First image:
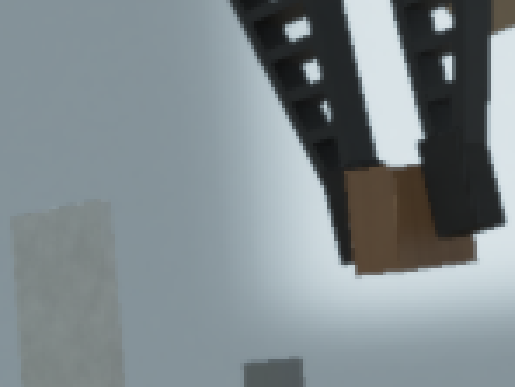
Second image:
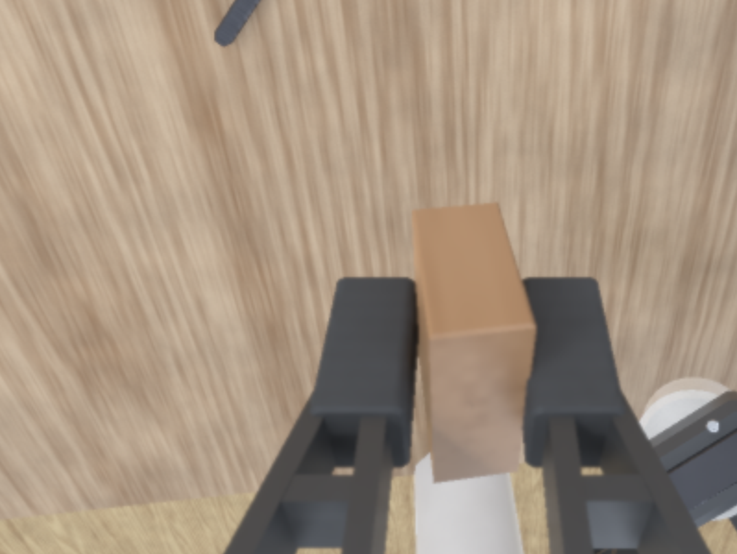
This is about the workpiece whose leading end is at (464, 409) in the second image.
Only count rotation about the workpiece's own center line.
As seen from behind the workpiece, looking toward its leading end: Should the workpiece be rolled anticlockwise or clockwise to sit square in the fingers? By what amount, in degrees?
9° clockwise
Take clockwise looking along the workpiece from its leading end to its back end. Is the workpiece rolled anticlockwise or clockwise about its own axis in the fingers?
clockwise
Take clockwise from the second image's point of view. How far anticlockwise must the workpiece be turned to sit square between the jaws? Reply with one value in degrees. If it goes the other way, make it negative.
-9
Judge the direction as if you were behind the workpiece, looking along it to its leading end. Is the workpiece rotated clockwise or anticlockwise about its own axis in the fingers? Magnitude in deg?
9° anticlockwise
